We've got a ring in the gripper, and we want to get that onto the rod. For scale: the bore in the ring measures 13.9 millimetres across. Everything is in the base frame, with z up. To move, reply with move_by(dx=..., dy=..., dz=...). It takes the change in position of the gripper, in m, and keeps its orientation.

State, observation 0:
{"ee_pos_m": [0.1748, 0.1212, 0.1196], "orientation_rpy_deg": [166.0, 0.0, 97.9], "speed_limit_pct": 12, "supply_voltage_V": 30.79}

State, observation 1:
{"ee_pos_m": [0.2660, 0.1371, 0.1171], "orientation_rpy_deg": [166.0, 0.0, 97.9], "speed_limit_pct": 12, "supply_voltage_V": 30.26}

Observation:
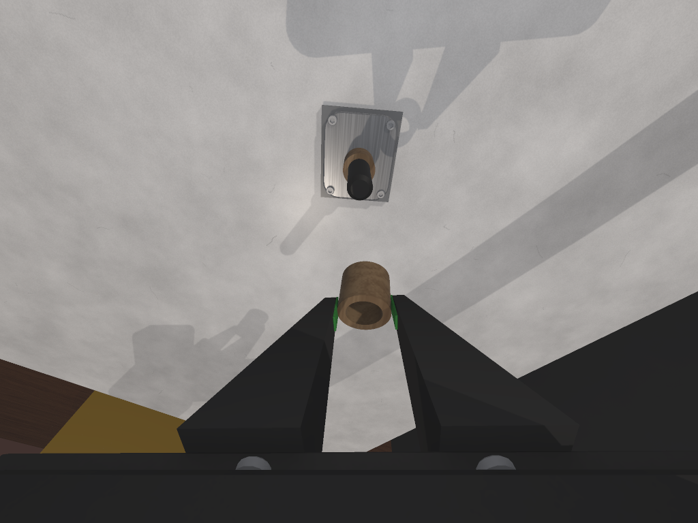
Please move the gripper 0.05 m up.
move_by(dx=0.0000, dy=0.0000, dz=0.0500)
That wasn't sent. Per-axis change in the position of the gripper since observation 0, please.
[0.0912, 0.0159, -0.0025]
